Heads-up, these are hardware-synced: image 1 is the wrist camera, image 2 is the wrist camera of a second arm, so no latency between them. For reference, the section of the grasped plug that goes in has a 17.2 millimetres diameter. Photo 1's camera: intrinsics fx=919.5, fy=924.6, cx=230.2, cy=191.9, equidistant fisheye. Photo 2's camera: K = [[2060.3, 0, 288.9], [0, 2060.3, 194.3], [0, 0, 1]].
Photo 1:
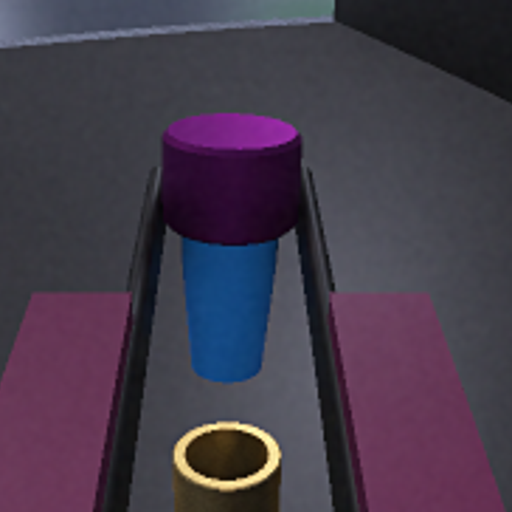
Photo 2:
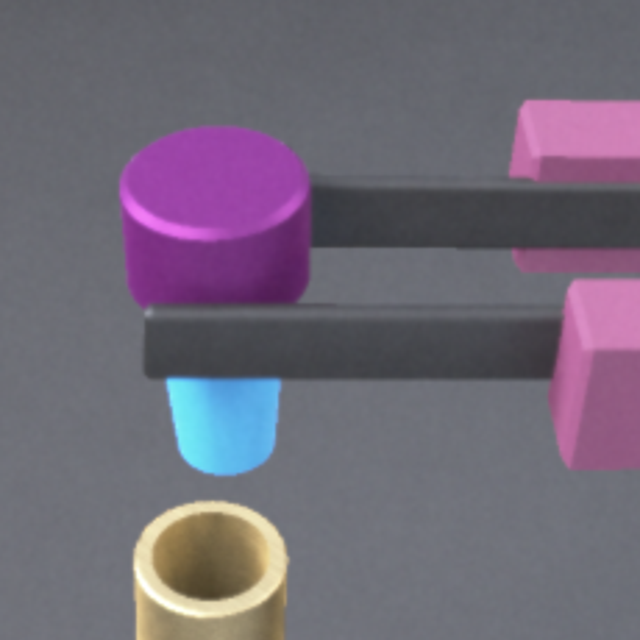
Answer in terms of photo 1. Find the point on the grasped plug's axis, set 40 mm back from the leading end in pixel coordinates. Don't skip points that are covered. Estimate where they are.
[231, 162]
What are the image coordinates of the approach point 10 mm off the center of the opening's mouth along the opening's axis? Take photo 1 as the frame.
[226, 414]
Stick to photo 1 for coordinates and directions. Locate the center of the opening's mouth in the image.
[226, 453]
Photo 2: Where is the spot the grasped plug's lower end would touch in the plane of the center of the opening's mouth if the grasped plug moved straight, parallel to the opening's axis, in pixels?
[226, 555]
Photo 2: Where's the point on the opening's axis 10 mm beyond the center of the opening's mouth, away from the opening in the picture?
[210, 507]
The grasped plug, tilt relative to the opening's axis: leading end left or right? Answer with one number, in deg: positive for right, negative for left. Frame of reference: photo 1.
-1
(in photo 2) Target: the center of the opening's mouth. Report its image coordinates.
[210, 555]
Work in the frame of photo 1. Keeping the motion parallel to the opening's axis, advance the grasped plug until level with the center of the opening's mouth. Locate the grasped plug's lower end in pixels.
[226, 460]
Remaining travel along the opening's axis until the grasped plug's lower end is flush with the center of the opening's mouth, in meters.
0.0233 m
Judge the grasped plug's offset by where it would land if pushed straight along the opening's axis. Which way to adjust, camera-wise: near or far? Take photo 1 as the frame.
Far.
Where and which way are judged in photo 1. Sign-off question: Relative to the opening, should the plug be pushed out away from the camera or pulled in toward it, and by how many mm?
Out away from the camera, 2.2 mm
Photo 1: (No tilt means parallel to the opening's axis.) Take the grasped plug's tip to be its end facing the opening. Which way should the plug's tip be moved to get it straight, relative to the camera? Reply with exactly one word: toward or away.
away
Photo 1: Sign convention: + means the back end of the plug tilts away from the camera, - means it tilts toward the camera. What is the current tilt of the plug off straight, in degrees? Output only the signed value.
+2
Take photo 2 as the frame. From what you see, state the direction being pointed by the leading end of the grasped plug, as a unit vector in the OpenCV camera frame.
[0.02, 0.80, 0.59]
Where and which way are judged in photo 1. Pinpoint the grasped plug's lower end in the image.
[226, 364]
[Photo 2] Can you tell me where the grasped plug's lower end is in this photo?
[226, 441]
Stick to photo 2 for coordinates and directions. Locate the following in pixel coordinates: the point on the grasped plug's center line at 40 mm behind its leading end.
[215, 212]
